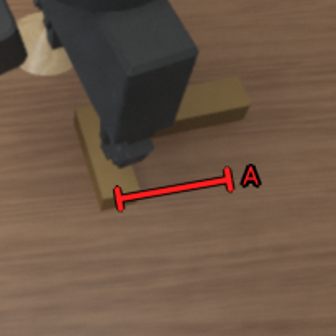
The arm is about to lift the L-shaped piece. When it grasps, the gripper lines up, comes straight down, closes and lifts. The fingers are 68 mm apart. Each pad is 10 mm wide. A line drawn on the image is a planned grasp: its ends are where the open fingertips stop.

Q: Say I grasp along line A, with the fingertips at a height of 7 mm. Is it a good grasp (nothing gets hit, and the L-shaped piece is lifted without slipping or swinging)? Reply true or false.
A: false
